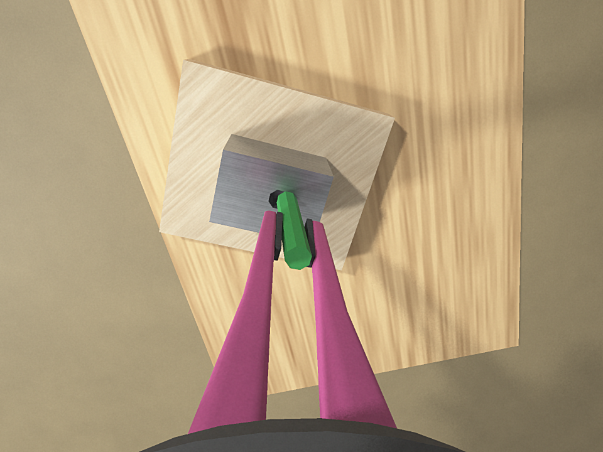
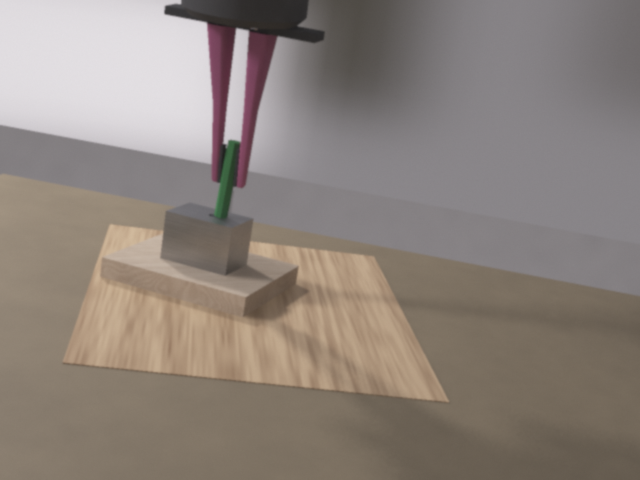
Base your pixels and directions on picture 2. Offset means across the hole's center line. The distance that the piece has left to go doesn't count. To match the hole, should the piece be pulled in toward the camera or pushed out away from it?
Pushed out
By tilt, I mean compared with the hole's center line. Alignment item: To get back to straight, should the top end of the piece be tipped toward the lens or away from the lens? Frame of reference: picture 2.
The top end should be tipped 1.6° away from the lens.
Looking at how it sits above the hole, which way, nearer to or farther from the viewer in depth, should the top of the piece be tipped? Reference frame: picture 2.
Away from the viewer
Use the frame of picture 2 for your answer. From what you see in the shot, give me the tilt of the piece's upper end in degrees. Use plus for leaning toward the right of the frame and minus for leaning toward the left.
3.0°
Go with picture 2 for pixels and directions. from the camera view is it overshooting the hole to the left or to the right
to the right
